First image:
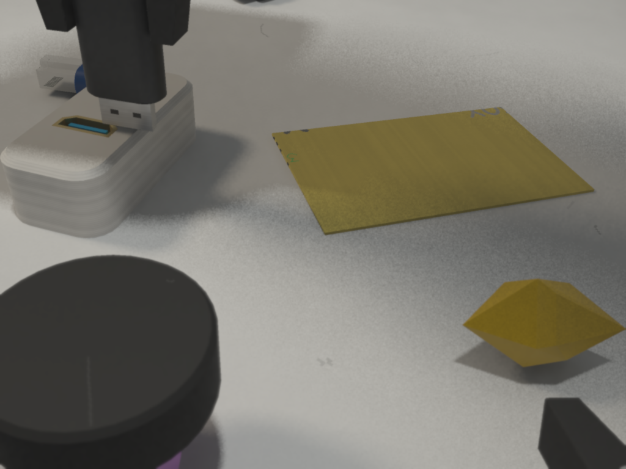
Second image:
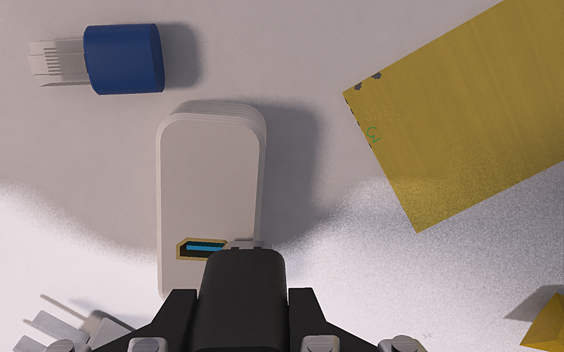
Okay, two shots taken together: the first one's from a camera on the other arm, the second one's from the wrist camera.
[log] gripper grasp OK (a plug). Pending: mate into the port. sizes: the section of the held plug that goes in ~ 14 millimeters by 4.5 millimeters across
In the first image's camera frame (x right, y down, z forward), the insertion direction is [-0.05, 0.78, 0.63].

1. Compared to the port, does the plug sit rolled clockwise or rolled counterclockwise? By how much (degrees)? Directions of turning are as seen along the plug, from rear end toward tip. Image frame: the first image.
counterclockwise, 5°
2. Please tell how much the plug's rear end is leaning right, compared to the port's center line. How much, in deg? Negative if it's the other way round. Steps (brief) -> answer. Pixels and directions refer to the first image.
Tip at (131, 124)
30 mm back along its center line: (116, 11)
If it were straight, that would be at (115, 11)
The difference has a component of 1.2 px right
At about 4.39 px/mm, that's 1.2 / 4.39 = 0.3 mm
Its rear end leans asin(0.3 / 30) = 1° that way, so its tip points left
=> 1
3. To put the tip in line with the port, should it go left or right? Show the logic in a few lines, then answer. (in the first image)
Tip at (131, 124), port at (87, 125)
Gap along the axis ≈ 1.5 mm
Pushed straight in, it lands at (132, 129)
Its miss has a component of 43.4 px right
Scale that way ≈ 3.9 px/mm
Offset = 43.4 / 3.9 = 11.1 mm
=> left
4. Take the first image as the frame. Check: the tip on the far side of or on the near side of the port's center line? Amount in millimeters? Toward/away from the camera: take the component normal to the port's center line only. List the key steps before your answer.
The first image: tip at (131, 124), port at (87, 125)
The second image: tip at (247, 247), port at (205, 249)
Let g be the gap along the axis, d the offset away from the first image's camera, and s the offset to the right in the first image
s ≈ 11.1 mm
In the first image it looks -1.1 mm out along the axis: 0.88 g + 0.47 d - 0.02 s = -1.1
In the second image it looks -3.4 mm out along the axis: 0.51 g - 0.59 d - 0.63 s = -3.4
Solving: g = 1.5 mm, d = -4.8 mm
=> near side, 4.8 mm
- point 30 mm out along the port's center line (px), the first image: (66, 13)
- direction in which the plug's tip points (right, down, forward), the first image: [-0.06, 0.78, 0.63]
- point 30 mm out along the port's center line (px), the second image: (187, 317)
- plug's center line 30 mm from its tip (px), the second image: (241, 315)
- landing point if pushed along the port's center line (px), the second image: (247, 245)
